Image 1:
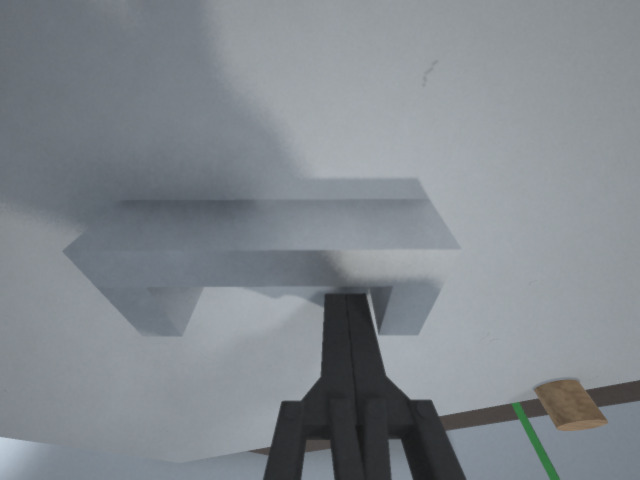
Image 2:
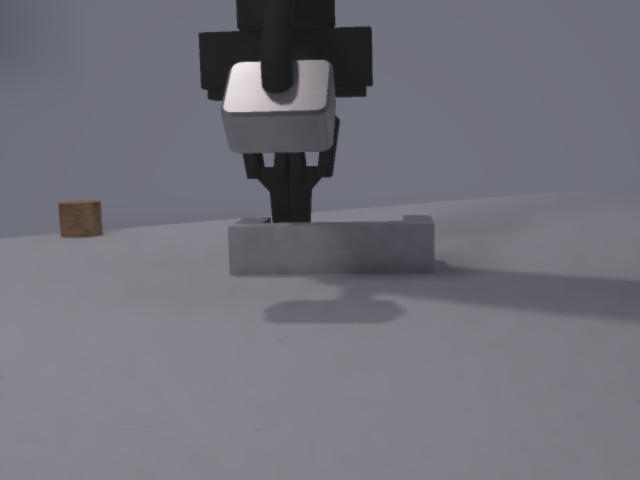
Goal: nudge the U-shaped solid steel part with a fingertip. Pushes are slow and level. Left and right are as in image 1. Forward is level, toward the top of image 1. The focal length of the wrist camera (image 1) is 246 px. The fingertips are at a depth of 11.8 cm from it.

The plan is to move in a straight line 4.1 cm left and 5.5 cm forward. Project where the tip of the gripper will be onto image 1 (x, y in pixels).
[231, 209]

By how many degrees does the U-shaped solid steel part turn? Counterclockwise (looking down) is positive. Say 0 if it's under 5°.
0

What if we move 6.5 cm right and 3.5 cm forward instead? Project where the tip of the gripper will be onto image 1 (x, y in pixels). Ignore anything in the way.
[517, 254]

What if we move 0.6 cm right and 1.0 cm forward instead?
[359, 293]

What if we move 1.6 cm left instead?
[311, 305]

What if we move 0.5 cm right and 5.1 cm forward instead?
[367, 220]

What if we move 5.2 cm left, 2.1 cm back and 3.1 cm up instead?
[229, 394]
